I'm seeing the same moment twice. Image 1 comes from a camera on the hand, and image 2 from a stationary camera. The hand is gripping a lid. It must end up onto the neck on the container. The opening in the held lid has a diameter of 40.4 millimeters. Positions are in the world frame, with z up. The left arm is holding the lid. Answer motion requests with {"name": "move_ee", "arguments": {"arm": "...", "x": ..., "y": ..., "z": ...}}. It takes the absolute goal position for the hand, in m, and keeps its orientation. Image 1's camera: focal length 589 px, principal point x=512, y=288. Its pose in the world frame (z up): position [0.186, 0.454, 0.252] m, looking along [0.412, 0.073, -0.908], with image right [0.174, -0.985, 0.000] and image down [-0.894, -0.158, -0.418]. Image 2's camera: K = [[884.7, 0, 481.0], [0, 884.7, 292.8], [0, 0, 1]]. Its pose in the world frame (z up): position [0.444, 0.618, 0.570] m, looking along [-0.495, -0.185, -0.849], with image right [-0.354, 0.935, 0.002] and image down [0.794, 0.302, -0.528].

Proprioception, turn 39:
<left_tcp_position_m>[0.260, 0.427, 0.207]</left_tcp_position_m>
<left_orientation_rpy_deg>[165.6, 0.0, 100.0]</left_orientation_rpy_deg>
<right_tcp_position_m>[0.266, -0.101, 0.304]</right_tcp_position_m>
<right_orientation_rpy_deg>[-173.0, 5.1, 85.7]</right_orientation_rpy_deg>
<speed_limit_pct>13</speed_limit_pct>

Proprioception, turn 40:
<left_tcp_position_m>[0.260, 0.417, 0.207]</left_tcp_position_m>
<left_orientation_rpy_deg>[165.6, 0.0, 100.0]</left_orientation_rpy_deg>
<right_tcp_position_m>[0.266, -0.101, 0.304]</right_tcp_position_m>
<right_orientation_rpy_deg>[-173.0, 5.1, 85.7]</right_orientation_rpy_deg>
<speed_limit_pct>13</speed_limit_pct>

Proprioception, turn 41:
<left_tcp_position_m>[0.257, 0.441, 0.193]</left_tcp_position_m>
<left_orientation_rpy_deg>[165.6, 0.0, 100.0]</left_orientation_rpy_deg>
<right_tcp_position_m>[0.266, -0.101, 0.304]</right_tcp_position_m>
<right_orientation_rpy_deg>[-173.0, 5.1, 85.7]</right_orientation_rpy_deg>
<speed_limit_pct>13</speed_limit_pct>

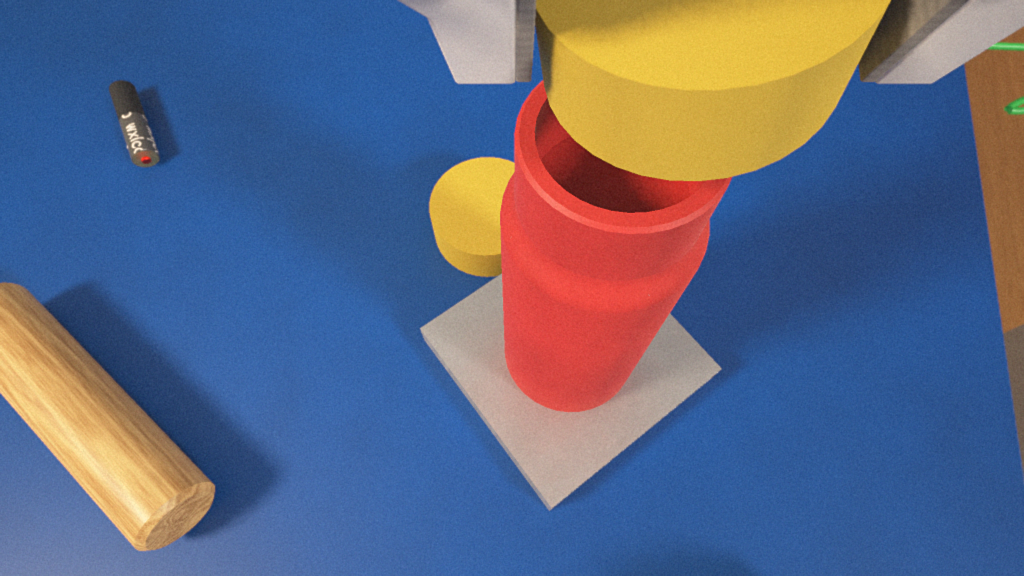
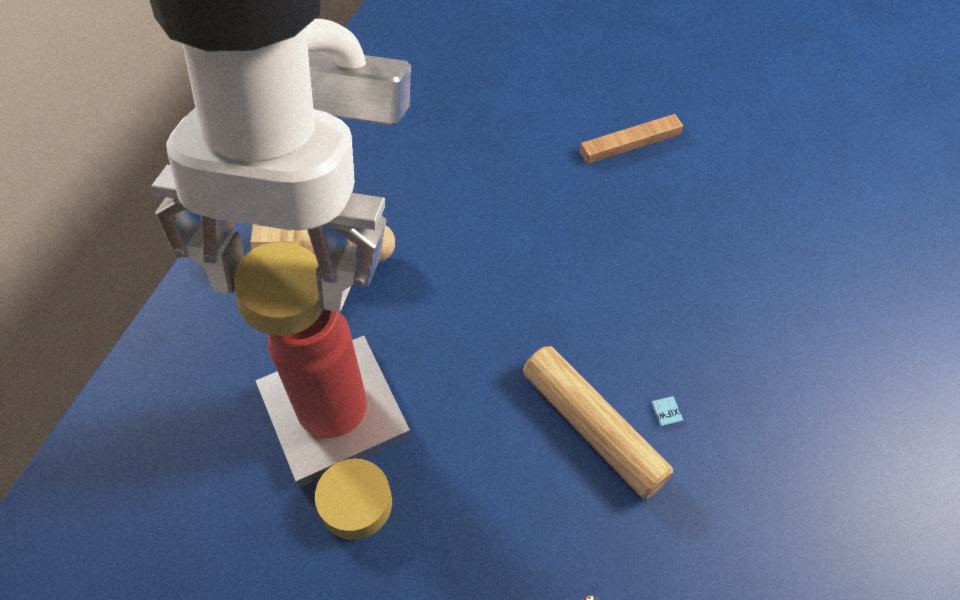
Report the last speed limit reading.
13%
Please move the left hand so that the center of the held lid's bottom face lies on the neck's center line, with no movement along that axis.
{"name": "move_ee", "arguments": {"arm": "left", "x": 0.254, "y": 0.447, "z": 0.193}}
